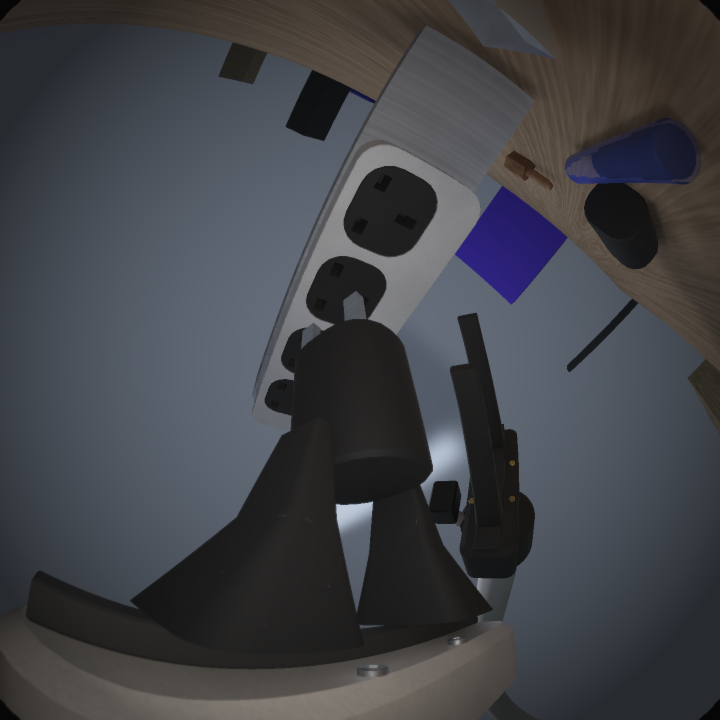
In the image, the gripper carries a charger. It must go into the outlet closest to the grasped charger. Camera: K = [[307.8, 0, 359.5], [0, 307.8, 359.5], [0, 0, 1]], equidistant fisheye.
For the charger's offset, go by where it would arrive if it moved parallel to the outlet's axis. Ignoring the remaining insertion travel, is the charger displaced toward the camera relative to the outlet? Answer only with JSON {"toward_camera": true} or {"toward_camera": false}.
{"toward_camera": true}

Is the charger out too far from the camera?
No

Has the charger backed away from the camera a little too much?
No

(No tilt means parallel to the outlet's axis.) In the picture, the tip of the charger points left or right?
left

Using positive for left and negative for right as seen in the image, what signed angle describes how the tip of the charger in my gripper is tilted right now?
2°

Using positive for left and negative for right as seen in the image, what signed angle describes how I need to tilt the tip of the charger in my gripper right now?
-2°

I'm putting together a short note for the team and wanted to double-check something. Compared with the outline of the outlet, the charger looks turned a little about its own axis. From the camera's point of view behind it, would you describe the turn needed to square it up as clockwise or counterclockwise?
Counterclockwise
